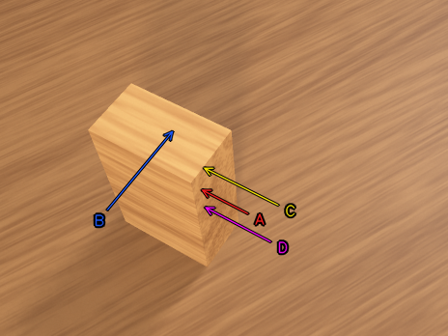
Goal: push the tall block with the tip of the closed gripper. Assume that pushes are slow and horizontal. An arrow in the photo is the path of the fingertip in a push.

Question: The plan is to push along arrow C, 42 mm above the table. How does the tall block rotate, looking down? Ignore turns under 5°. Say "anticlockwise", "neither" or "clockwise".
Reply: anticlockwise
